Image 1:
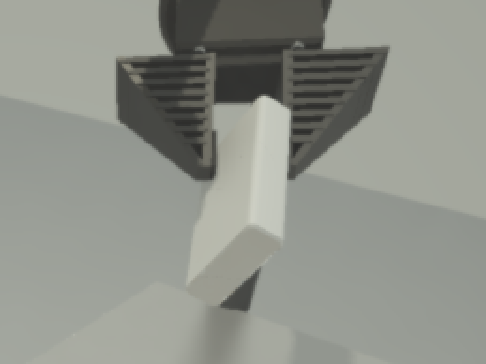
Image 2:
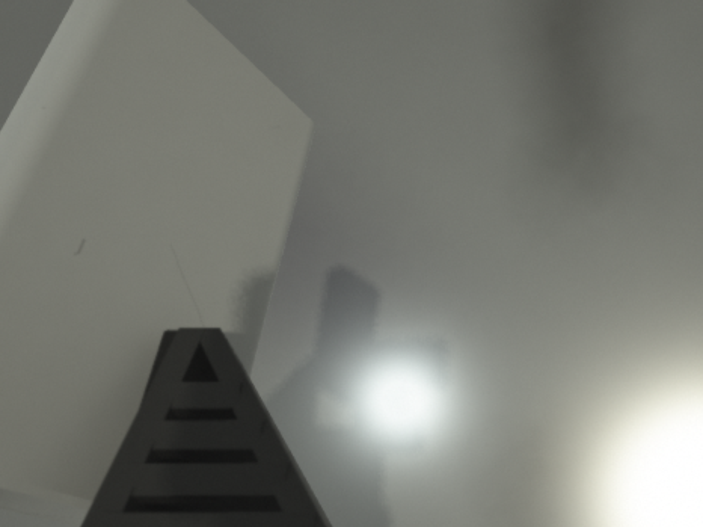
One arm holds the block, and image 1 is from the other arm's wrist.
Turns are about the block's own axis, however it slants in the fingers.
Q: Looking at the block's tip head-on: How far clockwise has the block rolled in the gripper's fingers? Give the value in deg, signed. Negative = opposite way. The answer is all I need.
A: 31.4
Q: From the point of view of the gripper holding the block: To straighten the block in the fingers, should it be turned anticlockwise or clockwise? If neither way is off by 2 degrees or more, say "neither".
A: clockwise
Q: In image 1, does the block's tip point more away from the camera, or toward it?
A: toward
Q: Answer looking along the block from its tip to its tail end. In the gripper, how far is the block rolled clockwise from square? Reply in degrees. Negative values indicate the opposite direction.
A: 31.4
